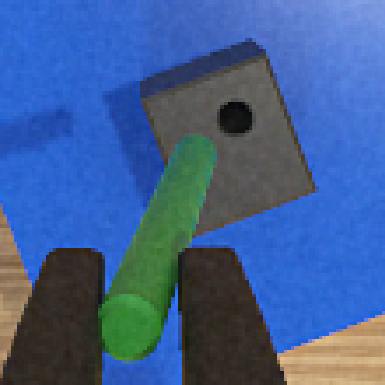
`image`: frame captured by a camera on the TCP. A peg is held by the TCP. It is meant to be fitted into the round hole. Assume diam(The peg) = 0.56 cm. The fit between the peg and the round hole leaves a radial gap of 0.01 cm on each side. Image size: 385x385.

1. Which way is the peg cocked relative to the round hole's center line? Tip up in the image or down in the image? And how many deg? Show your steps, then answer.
Tip at (196, 153)
50 mm back along its center line: (144, 285)
If it were straight, that would be at (223, 261)
The difference has a component of 25.0 px down in the image
At about 11.24 px/mm, that's 25.0 / 11.24 = 2.2 mm
Its tail end leans asin(2.2 / 50) = 3° that way, so its tip points up in the image
=> 3° up

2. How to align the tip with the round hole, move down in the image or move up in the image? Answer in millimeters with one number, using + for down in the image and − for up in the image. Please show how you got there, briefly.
Tip at (196, 153), round hole at (235, 118)
Gap along the axis ≈ 46.6 mm
Pushed straight in, it lands at (182, 101)
Its miss has a component of 16.9 px up in the image
Scale that way ≈ 5.87 px/mm
Offset = 16.9 / 5.87 = 2.9 mm
=> 2.9

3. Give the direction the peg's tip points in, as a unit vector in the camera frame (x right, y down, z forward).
[0.12, -0.04, 0.99]

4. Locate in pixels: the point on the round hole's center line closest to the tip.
(264, 175)
